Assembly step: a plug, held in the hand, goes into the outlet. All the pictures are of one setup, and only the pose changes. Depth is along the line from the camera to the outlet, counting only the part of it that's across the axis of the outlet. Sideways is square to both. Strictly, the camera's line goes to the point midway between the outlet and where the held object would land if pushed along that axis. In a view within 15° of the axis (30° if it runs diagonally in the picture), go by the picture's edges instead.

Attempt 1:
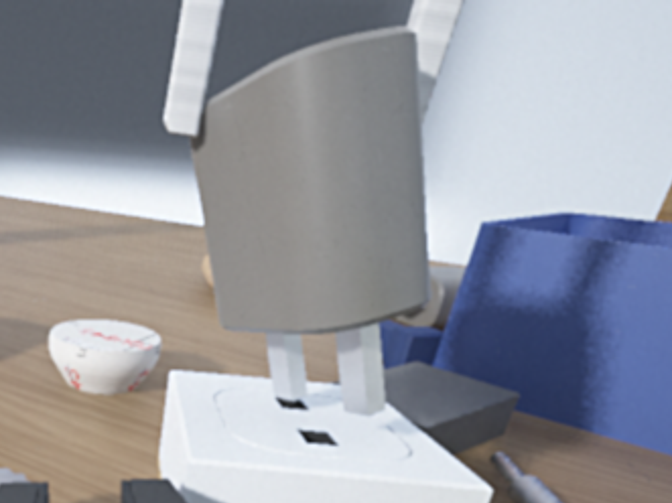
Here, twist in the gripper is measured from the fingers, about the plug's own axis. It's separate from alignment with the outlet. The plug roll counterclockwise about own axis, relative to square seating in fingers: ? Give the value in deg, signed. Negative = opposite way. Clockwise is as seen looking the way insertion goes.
+23.9
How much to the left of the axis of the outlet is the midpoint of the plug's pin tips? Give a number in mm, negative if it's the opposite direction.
-3.3
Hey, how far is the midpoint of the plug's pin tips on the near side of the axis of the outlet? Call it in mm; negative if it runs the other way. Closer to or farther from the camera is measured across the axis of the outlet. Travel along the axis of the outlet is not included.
+1.4

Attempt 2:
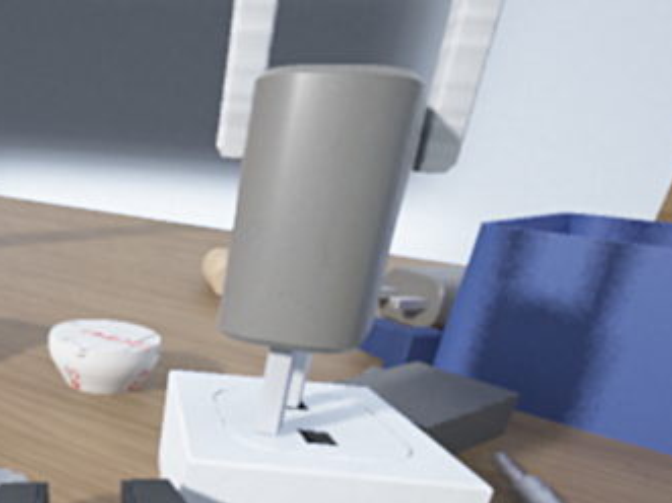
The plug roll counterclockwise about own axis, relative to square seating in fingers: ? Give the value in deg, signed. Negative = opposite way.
-22.5
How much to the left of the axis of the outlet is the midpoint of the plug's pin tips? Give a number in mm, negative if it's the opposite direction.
+4.8
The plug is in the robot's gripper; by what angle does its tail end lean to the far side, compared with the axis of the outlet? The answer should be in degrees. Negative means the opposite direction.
0.0

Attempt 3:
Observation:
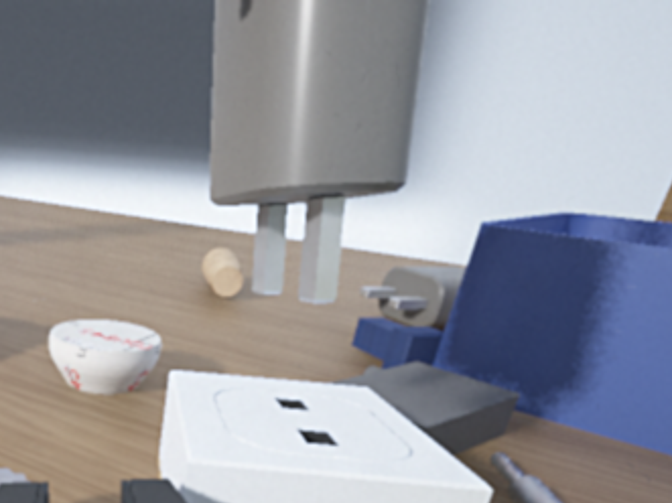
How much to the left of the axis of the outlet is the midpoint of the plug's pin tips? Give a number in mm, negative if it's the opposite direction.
+7.5
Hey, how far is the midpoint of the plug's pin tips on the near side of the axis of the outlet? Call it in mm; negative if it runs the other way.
-0.7
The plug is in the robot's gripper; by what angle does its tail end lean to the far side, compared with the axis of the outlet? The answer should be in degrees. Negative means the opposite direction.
+1.3

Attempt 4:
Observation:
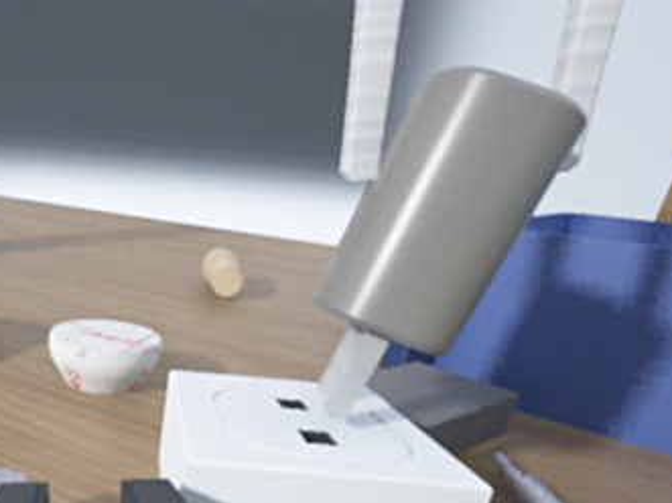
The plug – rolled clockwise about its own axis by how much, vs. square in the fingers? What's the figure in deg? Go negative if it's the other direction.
+11.9
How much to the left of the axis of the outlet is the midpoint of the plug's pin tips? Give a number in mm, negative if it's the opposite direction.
-4.2
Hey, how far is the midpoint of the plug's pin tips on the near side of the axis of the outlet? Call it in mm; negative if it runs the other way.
-8.5
